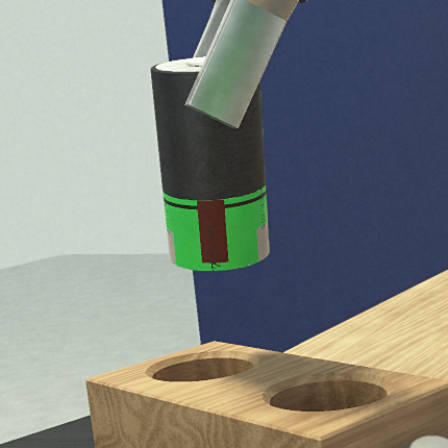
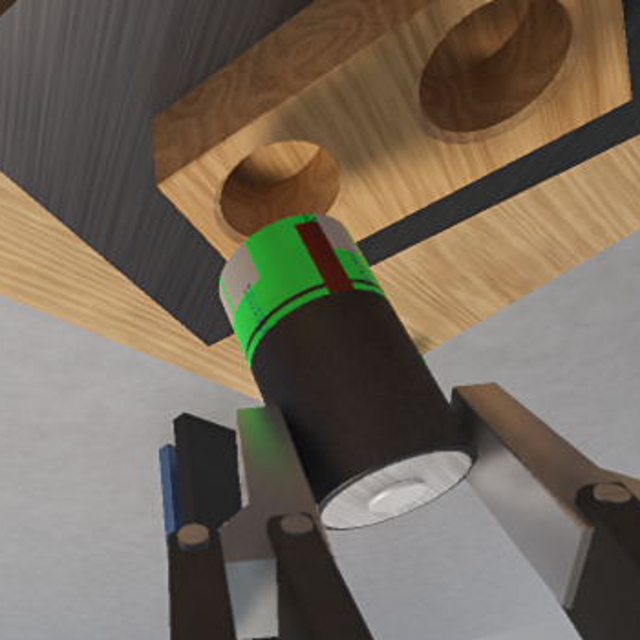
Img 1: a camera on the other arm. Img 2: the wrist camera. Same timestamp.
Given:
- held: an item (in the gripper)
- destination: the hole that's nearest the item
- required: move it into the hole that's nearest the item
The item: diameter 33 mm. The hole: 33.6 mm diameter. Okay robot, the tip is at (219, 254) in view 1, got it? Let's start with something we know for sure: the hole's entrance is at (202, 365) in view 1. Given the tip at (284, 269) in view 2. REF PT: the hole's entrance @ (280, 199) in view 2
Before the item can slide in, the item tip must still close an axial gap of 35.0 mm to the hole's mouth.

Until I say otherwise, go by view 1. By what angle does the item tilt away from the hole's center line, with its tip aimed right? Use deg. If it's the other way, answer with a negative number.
-1
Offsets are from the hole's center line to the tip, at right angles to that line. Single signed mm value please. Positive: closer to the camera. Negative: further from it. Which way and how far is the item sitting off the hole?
-6.6
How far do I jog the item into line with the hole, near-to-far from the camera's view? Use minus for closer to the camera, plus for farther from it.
-6.6 mm
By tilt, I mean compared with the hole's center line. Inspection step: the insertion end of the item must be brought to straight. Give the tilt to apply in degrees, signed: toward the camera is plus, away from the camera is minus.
11°
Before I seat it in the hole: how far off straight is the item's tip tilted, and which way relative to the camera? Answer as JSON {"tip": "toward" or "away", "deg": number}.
{"tip": "away", "deg": 11}
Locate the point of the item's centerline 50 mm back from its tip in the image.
(207, 100)
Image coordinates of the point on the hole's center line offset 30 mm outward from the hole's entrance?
(192, 275)
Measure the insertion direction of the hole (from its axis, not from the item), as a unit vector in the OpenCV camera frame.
[0.09, 0.97, 0.22]
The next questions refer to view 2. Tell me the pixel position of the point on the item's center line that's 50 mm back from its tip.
(371, 445)
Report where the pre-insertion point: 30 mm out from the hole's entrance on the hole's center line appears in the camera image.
(299, 280)
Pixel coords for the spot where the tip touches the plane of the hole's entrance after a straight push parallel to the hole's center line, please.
(263, 170)
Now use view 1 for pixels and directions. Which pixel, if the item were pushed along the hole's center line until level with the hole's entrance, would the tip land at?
(230, 357)
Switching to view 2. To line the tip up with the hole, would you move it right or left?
Right
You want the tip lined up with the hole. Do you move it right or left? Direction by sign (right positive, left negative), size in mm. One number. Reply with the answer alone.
+2.9
